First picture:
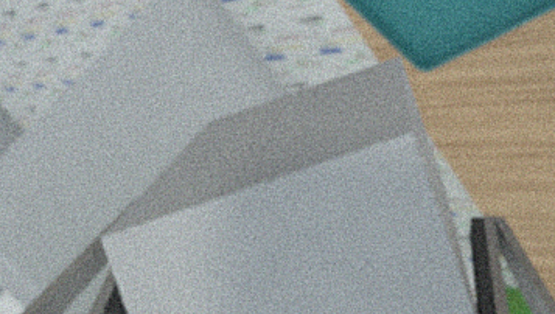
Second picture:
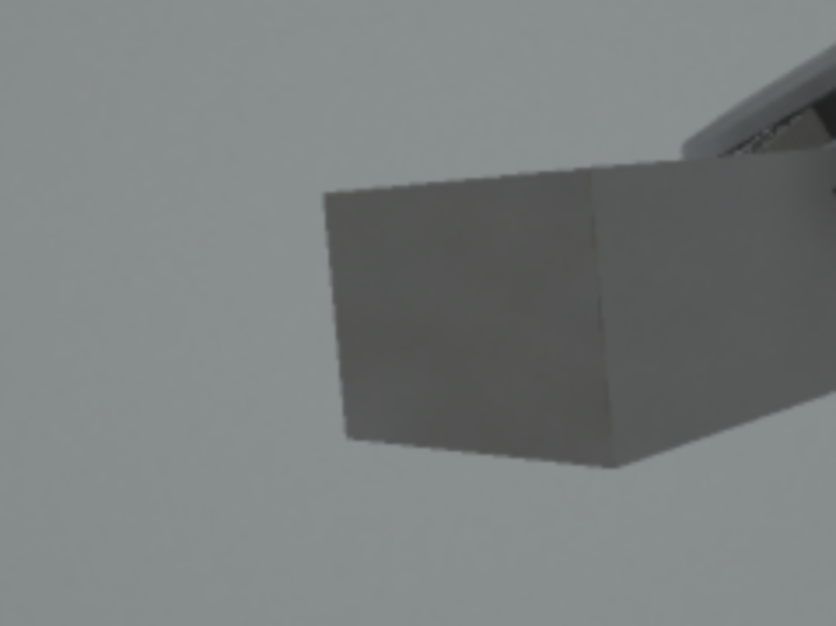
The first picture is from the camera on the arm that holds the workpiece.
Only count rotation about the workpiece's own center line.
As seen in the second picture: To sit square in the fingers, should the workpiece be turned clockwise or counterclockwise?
counterclockwise

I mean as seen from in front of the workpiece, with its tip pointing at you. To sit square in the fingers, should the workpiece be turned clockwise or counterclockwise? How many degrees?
counterclockwise, 22°
